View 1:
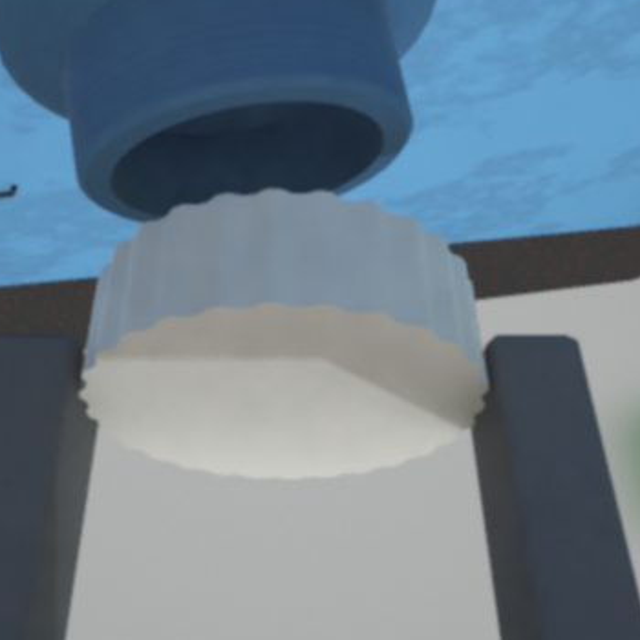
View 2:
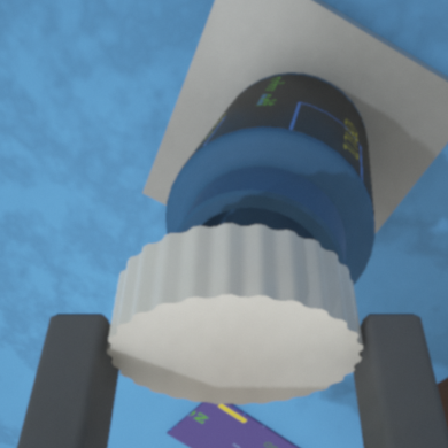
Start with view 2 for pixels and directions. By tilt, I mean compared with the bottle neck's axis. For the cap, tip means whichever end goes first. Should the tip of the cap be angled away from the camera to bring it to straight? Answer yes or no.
yes
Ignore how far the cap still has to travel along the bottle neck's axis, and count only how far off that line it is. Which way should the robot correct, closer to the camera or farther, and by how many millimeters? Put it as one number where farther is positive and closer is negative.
+5.5 mm
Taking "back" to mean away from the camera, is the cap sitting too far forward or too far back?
too far forward
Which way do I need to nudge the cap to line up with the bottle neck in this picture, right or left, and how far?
Right, 2.7 mm
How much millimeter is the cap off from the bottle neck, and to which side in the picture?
2.7 mm to the left
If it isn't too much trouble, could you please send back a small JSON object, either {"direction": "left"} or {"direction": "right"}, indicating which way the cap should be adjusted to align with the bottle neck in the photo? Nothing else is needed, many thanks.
{"direction": "right"}
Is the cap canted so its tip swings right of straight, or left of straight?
Left
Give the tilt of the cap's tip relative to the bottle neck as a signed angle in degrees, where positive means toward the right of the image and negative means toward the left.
-15°
